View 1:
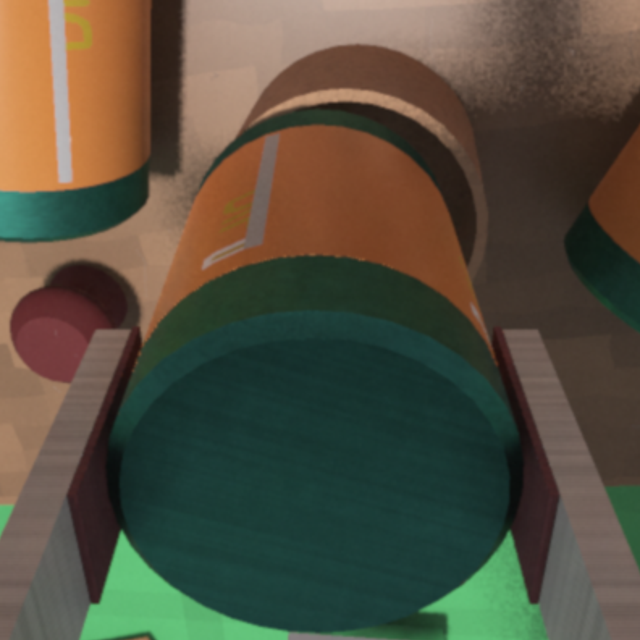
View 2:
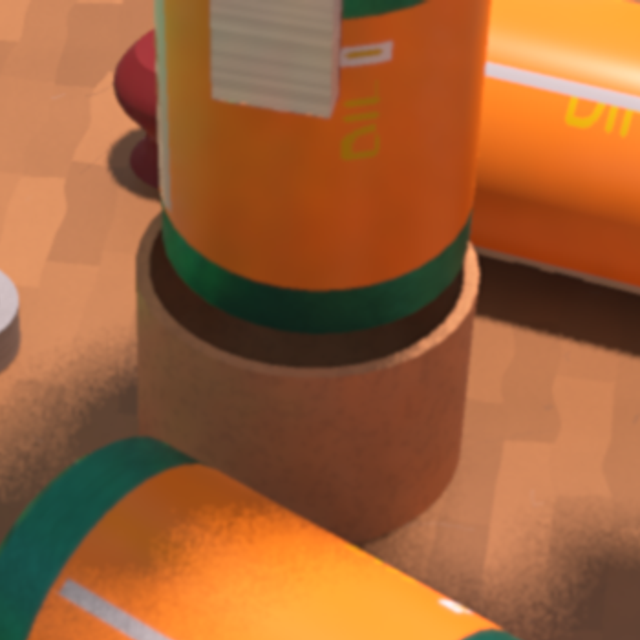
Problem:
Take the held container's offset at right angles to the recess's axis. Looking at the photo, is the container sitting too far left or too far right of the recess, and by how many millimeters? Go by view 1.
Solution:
Too far left, 5 mm

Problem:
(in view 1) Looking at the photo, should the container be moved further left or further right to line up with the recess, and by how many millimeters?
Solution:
Further right, 5 mm

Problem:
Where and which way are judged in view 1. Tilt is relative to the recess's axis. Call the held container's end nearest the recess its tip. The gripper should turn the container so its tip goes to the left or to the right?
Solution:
So the tip goes to the right.

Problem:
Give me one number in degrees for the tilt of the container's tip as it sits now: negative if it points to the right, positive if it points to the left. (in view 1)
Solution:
+5°
